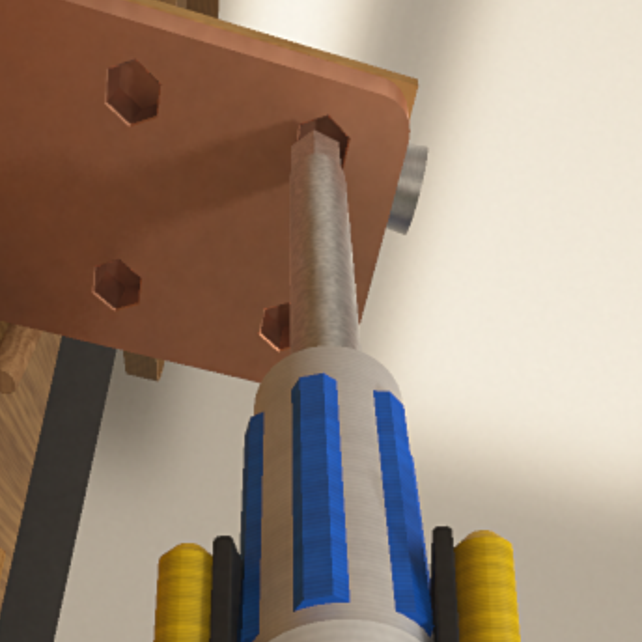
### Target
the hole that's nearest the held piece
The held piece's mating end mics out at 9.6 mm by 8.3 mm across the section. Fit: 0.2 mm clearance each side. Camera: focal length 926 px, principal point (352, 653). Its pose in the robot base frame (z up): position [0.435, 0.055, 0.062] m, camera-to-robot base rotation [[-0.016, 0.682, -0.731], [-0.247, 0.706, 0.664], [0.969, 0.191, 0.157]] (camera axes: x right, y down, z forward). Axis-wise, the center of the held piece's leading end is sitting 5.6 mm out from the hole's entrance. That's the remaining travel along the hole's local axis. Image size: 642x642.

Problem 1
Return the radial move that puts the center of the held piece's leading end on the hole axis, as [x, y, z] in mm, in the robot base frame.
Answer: [0.0, -0.3, 0.7]
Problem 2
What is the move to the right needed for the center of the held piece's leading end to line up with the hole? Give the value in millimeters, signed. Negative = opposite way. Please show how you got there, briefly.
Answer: Tip at (316, 157), hole at (321, 147)
Gap along the axis ≈ 5.6 mm
Pushed straight in, it lands at (317, 148)
Its miss has a component of 4.2 px to the left
Scale that way ≈ 5.53 px/mm
Offset = 4.2 / 5.53 = 0.8 mm
=> +0.8
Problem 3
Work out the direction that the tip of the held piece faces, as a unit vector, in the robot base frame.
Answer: [-0.99, -0.12, -0.09]
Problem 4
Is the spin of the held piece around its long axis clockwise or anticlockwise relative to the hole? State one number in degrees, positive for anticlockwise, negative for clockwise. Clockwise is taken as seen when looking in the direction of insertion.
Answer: +18
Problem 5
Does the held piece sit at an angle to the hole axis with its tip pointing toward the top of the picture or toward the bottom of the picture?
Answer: Up
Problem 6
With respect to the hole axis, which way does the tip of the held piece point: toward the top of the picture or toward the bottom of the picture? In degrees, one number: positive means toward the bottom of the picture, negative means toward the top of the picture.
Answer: -8
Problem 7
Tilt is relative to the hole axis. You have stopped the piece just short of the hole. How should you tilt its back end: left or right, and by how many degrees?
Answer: Left, 4°
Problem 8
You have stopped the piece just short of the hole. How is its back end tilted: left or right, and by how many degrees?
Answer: Right, 4°
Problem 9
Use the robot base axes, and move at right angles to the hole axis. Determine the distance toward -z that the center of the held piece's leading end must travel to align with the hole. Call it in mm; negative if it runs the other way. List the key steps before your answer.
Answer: Move to the right ≈ 0.8 mm, along [0.00, -0.25, 0.97]
Move toward the bottom of the picture ≈ -0.2 mm, along [0.00, 0.97, 0.25]
z: 0.8 × 0.97 + -0.2 × 0.25 = 0.7 mm
=> -0.7
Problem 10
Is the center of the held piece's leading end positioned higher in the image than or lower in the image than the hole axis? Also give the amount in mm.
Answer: Lower, 0.2 mm
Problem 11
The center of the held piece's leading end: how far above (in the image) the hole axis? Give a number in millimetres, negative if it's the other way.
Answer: -0.2
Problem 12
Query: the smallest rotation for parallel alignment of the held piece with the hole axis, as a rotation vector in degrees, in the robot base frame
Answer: [0, 5, -7]
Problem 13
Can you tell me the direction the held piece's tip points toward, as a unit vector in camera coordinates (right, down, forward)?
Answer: [-0.05, -0.77, 0.63]
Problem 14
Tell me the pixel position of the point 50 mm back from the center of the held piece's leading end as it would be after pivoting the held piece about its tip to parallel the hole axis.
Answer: (299, 263)
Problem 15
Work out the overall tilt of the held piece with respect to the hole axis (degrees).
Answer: 9 degrees
